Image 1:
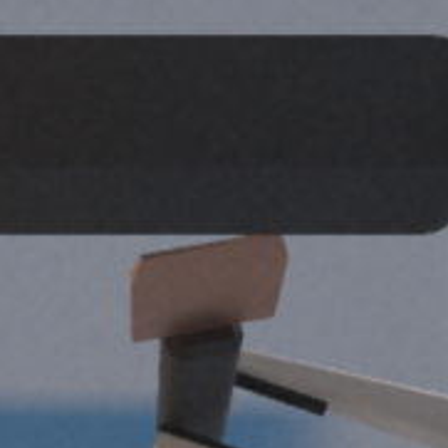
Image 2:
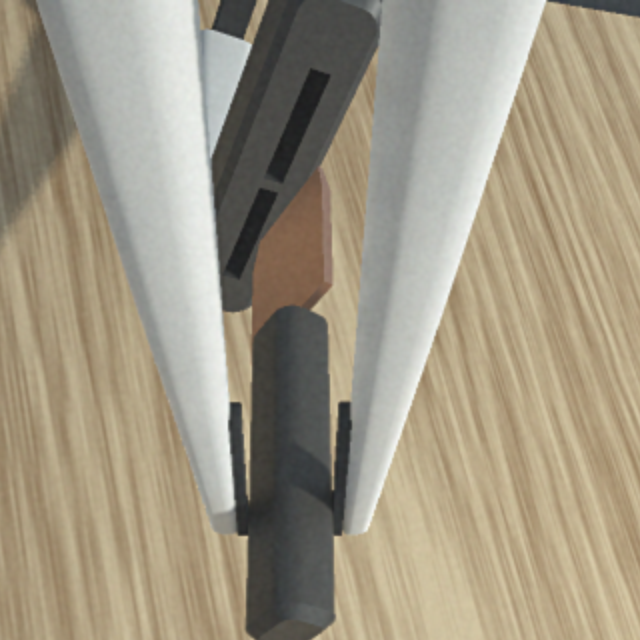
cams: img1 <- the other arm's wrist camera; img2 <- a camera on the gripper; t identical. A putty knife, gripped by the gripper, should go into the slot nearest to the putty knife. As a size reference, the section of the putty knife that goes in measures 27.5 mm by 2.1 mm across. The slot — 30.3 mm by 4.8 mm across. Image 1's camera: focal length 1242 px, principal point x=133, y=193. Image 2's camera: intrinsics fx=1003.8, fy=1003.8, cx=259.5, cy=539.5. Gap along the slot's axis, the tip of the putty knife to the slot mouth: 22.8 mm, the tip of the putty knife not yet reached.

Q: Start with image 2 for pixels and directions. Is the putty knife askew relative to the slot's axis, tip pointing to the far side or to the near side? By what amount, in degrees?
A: 0 deg

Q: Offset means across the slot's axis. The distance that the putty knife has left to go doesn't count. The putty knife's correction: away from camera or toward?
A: Toward the camera.

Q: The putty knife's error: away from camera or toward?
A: Away from the camera.

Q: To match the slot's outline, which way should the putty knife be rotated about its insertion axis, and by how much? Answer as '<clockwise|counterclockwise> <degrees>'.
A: counterclockwise 11

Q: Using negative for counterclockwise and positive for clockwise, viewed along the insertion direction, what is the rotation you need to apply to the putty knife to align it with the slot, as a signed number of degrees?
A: -11°

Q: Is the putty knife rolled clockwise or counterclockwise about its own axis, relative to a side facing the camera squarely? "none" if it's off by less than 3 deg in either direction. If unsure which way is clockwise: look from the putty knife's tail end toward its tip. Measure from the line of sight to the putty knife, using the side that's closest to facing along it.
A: clockwise

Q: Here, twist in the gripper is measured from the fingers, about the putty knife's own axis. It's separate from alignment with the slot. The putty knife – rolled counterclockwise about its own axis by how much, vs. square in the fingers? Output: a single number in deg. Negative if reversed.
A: -32

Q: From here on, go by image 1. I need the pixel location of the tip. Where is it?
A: x=211, y=244

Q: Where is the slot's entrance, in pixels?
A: x=234, y=173

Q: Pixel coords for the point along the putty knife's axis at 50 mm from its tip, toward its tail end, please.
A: x=198, y=356

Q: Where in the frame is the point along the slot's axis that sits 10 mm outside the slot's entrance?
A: x=230, y=204

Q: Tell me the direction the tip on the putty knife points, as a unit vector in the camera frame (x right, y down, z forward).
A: [0.00, -0.49, -0.87]

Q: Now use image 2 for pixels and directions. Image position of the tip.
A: x=290, y=206

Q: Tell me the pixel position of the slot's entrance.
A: x=295, y=129

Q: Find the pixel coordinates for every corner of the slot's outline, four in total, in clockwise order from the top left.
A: x=310, y=67, x=331, y=74, x=282, y=183, x=263, y=178

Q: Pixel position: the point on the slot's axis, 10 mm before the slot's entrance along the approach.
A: x=295, y=159

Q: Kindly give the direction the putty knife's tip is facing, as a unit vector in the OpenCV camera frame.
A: [0.02, -0.86, 0.51]

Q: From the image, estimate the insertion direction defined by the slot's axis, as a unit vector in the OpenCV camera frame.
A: [0.02, -0.86, 0.50]

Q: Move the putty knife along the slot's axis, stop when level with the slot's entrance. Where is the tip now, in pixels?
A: x=290, y=136

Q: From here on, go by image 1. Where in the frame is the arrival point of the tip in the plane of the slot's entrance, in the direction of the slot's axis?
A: x=220, y=176

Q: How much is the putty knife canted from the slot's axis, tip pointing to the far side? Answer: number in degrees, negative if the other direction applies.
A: 0
